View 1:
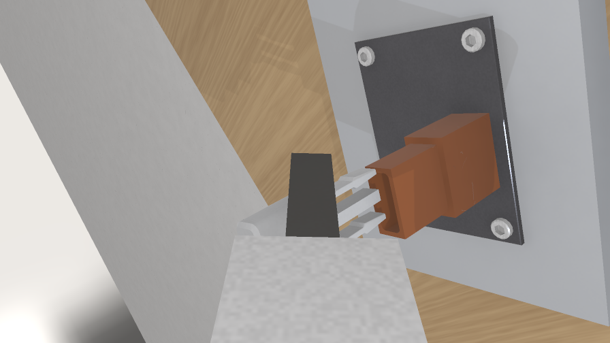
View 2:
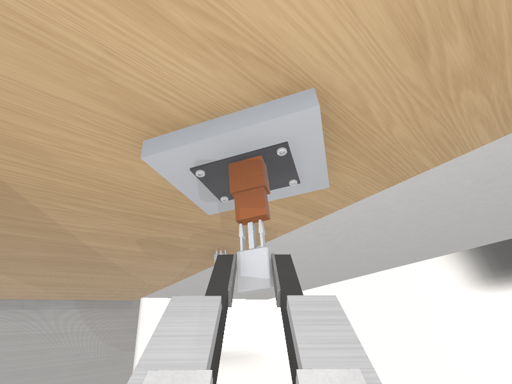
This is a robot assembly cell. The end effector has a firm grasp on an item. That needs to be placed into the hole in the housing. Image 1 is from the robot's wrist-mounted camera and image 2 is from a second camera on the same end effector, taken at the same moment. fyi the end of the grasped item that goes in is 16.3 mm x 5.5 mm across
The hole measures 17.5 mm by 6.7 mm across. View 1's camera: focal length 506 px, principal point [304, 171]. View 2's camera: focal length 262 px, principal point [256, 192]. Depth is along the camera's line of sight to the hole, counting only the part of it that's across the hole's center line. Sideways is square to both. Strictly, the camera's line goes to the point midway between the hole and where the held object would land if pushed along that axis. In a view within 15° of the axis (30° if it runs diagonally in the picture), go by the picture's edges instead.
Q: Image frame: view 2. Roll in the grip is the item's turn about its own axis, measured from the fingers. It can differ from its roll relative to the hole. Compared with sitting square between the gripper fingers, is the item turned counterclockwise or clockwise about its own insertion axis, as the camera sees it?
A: Counterclockwise
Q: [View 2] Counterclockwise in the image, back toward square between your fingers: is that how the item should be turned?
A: No
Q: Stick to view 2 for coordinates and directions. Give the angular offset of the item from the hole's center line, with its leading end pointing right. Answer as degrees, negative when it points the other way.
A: 1
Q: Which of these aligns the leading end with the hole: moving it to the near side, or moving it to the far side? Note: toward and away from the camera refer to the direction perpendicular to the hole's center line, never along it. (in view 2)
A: near side
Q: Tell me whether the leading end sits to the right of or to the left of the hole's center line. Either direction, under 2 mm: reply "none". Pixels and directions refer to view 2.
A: none
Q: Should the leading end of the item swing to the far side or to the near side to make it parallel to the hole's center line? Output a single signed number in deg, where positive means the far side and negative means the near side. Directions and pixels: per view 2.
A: -4
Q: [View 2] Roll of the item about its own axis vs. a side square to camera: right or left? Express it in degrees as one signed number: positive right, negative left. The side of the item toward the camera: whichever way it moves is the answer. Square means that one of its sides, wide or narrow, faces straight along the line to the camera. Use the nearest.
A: -17
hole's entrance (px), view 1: [385, 202]
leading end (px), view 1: [373, 193]
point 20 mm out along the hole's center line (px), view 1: [331, 233]
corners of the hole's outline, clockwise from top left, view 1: [369, 171], [387, 173], [400, 233], [382, 229]
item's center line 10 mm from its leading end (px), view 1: [349, 207]
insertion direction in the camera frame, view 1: [0.76, -0.36, 0.55]
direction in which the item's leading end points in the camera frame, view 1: [0.71, -0.35, 0.61]
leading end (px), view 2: [251, 223]
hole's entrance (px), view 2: [253, 220]
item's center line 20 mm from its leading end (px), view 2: [253, 252]
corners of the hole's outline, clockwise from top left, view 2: [238, 221], [265, 215], [267, 219], [242, 224]
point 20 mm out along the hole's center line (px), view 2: [256, 250]
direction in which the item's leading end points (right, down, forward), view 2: [-0.07, -0.83, 0.55]
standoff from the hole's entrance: 0.4 mm
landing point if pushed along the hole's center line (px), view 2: [251, 222]
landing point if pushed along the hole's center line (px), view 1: [374, 192]
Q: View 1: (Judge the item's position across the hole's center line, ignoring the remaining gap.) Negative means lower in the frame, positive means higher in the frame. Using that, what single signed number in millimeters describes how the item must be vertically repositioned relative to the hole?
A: -3.8 mm
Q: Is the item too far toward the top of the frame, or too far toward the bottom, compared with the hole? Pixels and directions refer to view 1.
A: Too far toward the top
